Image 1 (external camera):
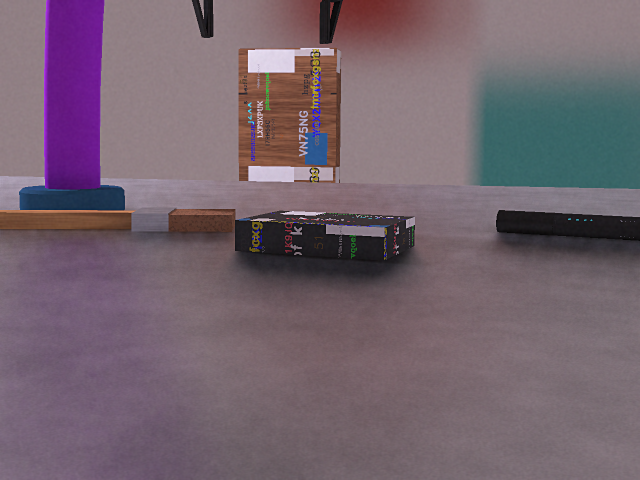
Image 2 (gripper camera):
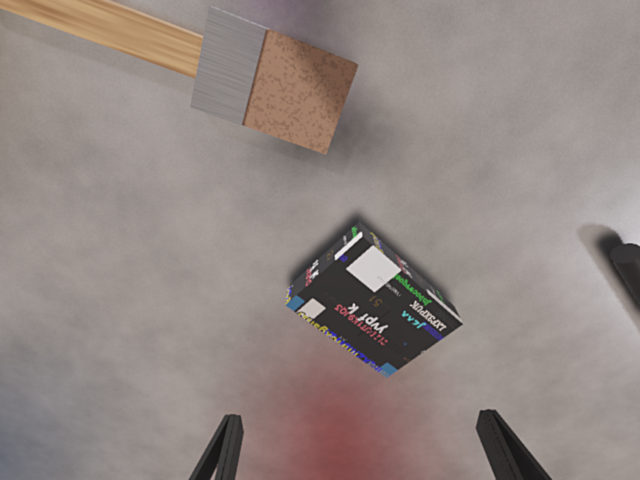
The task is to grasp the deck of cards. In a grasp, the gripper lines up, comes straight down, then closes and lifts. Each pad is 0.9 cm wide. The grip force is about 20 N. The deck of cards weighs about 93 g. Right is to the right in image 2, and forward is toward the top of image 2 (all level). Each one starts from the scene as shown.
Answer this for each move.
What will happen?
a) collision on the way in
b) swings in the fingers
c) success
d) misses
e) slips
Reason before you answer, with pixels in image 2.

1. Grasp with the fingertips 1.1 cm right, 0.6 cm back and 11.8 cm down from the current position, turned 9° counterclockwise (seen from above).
Open fingertips: (298, 262) and (422, 243)
Their height above the table: 1.1 cm
Way in: clear.
The fingers overlap it by 0.7 cm from their tips.
They meet a corner or a slope.
That's too steep for friction to hold.
Answer: e

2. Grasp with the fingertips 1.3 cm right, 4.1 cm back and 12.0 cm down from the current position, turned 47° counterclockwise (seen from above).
Open fingertips: (321, 331) and (403, 260)
Their height above the table: 1.0 cm
Way in: clear.
The fingers overlap it by 0.9 cm from their tips.
Width at the pads: 6.5 cm
Once gripped, the pads press on it head-on.
Weight: about 93 g
Center of mass: (373, 305), 1.1 cm horizontally from the middle of where it's gripped
The pads can hold that.
Answer: c

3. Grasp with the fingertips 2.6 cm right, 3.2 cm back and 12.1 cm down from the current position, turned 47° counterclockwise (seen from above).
Open fingertips: (340, 320) and (425, 247)
Their height above the table: 0.8 cm
Way in: a finger hits the deck of cards at (344, 334).
Answer: a

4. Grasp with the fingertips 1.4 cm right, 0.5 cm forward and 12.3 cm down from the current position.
Open fingertips: (300, 234) and (426, 231)
Their height above the table: 0.6 cm
Way in: clear.
The fingers overlap it by 1.3 cm from their tips.
They meet a corner or a slope.
That's too steep for friction to hold.
Answer: e

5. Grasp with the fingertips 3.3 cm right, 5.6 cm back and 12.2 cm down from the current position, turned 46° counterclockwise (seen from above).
Open fingertips: (348, 345) and (430, 279)
Their height above the table: 0.7 cm
Way in: clear.
The fingers overlap it by 1.1 cm from their tips.
Width at the pads: 6.5 cm
Once gripped, the pads press on it head-on.
Weight: about 93 g
Center of mass: (373, 305), 1.3 cm horizontally from the middle of where it's gripped
The pads can hold that.
Answer: c
